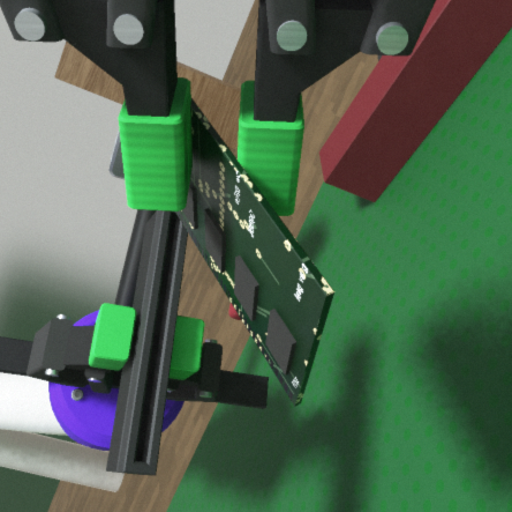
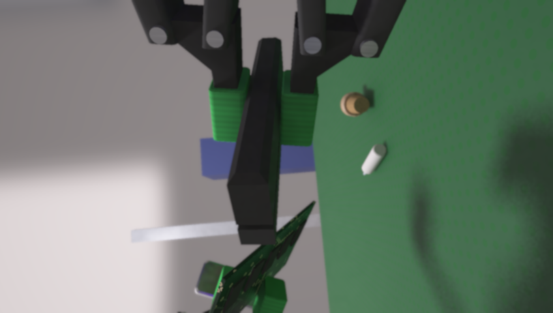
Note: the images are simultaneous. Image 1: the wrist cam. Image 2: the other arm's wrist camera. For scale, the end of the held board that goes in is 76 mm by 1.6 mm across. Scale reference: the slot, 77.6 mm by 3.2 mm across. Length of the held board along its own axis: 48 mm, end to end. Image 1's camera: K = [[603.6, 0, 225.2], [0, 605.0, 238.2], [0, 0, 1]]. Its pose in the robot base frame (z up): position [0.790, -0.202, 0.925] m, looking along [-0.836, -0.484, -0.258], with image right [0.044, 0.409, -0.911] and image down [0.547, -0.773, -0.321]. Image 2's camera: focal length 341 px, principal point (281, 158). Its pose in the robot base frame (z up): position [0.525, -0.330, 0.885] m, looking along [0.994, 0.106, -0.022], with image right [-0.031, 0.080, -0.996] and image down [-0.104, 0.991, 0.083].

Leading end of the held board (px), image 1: (216, 273)
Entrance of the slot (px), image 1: (160, 327)
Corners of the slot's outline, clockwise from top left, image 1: (172, 211), (181, 213), (147, 461), (136, 460)
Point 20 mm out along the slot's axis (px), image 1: (181, 312)
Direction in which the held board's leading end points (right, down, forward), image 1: [-0.01, 0.58, 0.81]
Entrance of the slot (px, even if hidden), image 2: (268, 148)
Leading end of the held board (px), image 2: (279, 231)
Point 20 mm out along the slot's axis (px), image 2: (272, 186)
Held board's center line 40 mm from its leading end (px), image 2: (252, 292)
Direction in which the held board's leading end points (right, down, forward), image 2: [0.33, -0.83, -0.44]
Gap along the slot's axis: 42.2 mm
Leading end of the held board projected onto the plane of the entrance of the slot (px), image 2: (270, 157)
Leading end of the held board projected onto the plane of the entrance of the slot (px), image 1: (166, 310)

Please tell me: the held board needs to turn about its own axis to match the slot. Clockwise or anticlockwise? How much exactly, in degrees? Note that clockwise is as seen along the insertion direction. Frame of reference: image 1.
Clockwise, 31.1°

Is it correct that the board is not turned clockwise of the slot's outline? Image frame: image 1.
Yes

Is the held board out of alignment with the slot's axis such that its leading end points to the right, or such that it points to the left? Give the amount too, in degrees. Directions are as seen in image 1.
Right, 20.9°

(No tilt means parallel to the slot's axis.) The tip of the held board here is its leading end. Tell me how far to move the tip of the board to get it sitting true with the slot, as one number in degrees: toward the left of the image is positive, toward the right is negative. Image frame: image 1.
20.9°

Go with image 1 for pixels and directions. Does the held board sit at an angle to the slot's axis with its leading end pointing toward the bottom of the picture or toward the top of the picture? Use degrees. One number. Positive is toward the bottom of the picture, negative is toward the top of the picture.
15.2

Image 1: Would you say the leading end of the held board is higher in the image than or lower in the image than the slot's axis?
Higher

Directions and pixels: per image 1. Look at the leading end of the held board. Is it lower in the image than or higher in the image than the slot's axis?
Higher

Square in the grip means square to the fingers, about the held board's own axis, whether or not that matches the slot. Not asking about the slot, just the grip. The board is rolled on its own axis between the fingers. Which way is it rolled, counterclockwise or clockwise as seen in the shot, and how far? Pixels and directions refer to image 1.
Counterclockwise, 31.1°
